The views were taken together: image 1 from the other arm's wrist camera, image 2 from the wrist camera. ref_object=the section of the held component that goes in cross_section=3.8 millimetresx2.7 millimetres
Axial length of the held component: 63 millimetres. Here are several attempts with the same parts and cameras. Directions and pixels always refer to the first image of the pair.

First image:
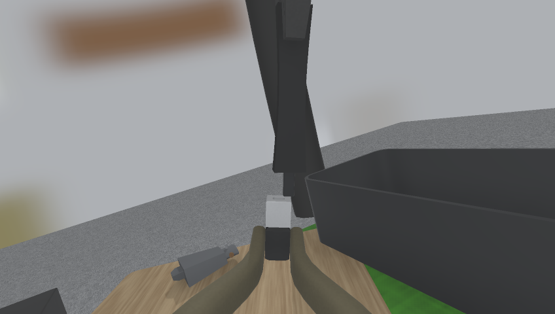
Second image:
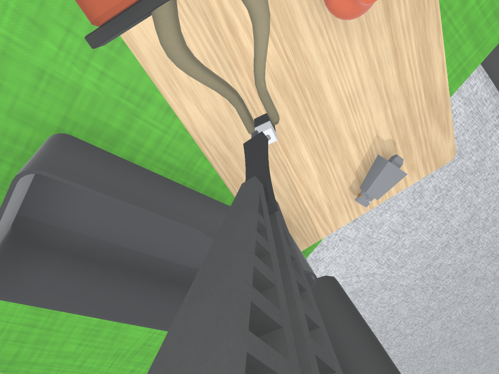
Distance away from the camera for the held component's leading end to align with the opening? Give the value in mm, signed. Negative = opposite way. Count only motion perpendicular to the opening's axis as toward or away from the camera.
6
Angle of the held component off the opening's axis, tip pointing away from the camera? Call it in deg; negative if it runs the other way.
0.0
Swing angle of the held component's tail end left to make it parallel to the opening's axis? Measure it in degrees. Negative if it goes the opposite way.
-0.3
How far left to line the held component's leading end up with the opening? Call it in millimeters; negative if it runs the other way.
3
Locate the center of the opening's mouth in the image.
(278, 198)
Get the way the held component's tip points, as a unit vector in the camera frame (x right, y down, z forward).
[-0.02, 0.98, 0.19]

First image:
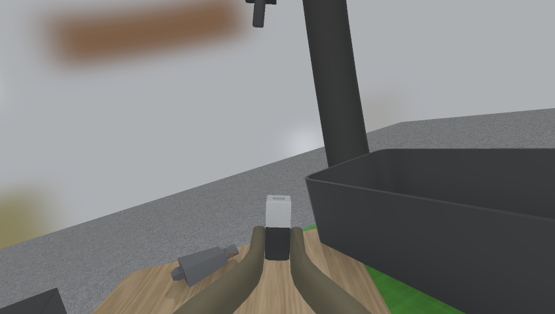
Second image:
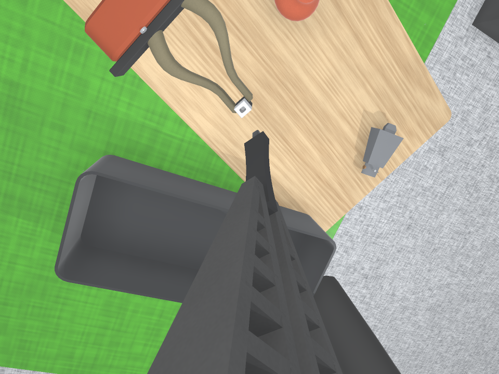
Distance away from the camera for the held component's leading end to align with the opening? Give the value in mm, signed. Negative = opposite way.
-6
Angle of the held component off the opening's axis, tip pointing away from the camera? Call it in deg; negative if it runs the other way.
-7.4
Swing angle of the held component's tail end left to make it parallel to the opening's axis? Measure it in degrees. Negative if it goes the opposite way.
4.0
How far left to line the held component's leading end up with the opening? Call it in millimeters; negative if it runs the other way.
-9
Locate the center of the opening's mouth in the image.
(278, 198)
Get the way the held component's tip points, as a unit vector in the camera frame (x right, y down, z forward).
[-0.09, 0.99, 0.06]

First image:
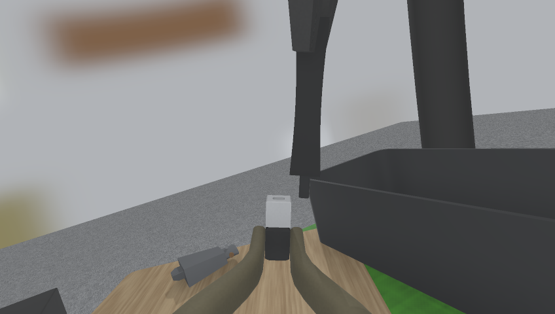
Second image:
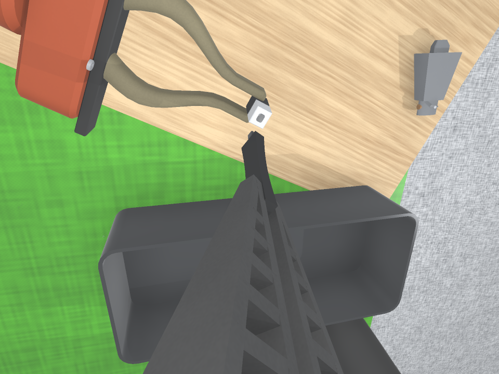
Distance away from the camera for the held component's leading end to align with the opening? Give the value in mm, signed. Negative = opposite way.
-1
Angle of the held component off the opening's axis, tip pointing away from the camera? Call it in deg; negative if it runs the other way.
1.6
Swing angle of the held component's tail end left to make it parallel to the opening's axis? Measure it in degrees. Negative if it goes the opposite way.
0.2
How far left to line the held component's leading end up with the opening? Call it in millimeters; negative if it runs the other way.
9
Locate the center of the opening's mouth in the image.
(278, 198)
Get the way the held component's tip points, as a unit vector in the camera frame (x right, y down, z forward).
[-0.03, 0.98, 0.21]

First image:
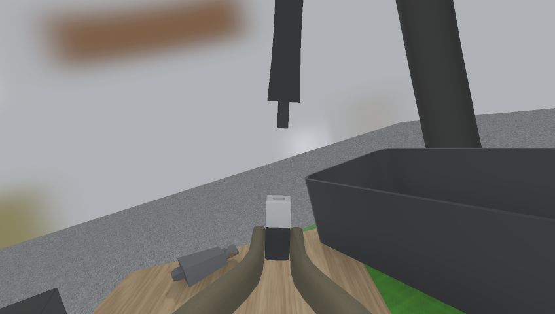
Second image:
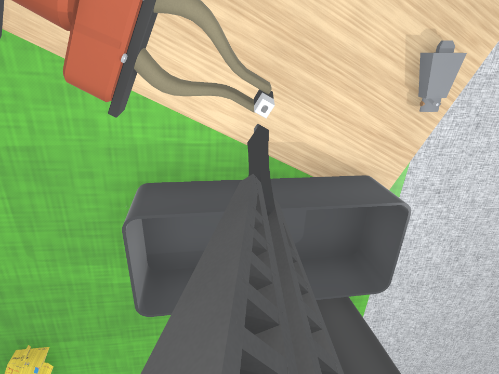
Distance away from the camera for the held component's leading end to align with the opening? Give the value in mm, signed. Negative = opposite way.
5
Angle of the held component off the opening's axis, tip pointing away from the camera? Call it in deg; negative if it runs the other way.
-0.4
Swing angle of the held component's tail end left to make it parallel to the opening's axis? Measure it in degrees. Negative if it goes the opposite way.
1.2
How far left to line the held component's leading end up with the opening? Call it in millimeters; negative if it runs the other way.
1
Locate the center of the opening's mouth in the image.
(278, 198)
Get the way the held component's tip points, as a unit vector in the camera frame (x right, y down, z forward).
[-0.05, 0.98, 0.18]

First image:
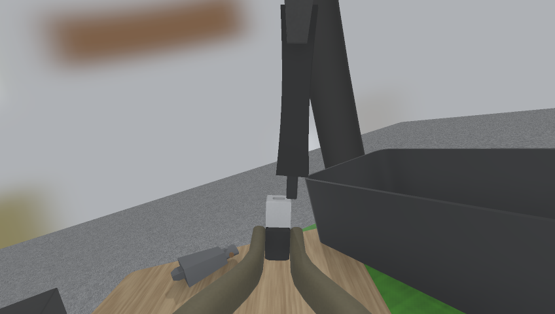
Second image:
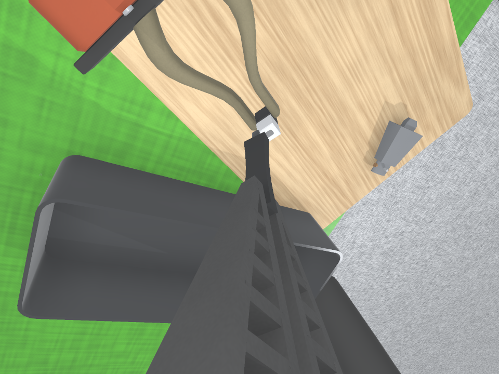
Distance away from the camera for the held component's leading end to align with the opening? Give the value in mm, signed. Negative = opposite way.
5
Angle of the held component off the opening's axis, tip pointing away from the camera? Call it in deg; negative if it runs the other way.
4.9
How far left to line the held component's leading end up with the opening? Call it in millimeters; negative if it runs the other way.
5
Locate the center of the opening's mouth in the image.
(278, 198)
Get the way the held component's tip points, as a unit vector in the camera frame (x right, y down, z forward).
[-0.03, 0.96, 0.27]

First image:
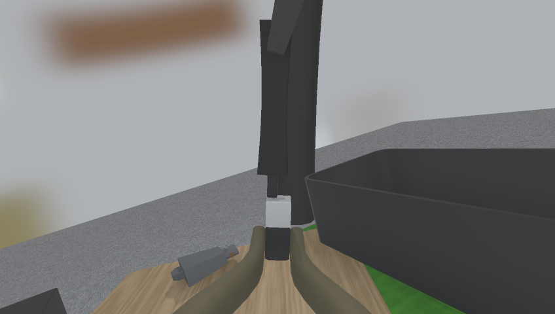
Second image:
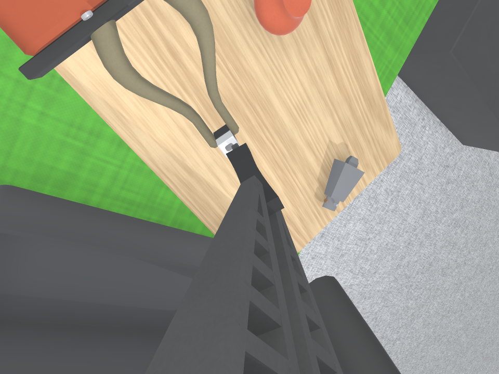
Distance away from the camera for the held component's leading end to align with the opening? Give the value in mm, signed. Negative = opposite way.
-1
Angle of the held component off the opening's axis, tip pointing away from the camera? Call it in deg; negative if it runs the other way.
0.0
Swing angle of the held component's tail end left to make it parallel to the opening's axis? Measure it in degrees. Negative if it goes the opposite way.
0.0
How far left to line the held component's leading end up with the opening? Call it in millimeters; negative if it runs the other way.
-3
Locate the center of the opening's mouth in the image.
(278, 198)
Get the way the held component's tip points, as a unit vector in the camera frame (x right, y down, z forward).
[-0.03, 0.98, 0.19]
